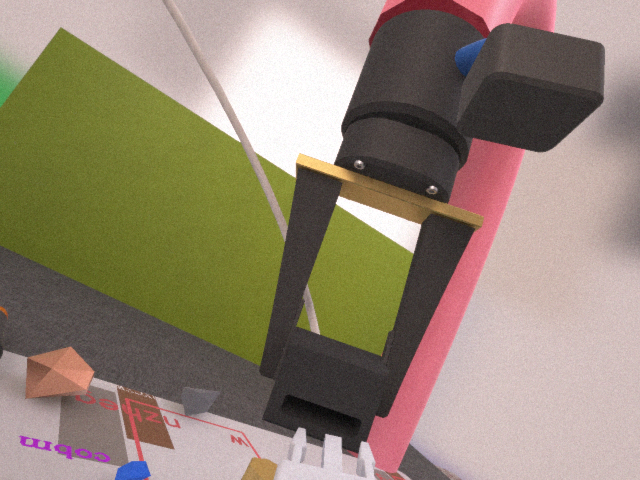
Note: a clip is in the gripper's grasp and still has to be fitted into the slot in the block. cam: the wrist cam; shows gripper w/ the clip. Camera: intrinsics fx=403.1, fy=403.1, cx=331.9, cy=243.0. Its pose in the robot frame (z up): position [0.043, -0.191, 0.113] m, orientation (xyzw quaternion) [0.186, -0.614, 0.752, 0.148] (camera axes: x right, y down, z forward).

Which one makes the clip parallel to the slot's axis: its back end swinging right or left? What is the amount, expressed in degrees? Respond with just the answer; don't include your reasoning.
Right, 1°
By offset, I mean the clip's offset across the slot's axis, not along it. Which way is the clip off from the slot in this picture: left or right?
right
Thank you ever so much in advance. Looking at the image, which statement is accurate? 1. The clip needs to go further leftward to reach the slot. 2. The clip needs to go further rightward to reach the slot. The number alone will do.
1
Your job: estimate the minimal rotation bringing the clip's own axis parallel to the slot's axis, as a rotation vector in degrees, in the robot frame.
[0, 0, 1]
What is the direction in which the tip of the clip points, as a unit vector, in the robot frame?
[0.07, -0.99, 0.14]
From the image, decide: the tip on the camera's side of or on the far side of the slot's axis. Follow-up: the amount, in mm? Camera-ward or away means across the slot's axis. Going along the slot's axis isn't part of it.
Far side, 7.6 mm
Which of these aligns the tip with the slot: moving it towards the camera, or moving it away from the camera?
Towards
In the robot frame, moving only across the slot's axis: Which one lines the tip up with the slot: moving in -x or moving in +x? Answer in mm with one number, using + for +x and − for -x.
7.0
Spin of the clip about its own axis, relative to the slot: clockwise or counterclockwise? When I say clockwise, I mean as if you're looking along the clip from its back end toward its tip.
Counterclockwise
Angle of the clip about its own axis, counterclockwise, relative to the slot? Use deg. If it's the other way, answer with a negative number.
7
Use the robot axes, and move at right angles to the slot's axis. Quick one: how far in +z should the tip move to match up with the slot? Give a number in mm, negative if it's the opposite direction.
4.9
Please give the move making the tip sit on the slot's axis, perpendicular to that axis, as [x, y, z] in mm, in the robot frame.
[7.0, 1.3, 4.9]
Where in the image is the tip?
(331, 443)
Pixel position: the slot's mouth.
(321, 416)
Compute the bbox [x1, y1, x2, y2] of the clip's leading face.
[294, 427, 368, 459]
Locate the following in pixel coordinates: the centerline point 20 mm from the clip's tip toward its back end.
(331, 472)
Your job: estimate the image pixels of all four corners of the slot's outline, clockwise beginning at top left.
(286, 393), (362, 420), (356, 439), (279, 412)
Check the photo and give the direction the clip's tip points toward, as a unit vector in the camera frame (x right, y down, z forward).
[0.01, 0.04, 1.00]
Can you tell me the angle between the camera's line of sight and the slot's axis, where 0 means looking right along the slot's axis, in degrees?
21°
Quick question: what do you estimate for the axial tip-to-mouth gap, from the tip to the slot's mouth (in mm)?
5.1 mm
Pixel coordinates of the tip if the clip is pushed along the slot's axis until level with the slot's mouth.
(331, 437)
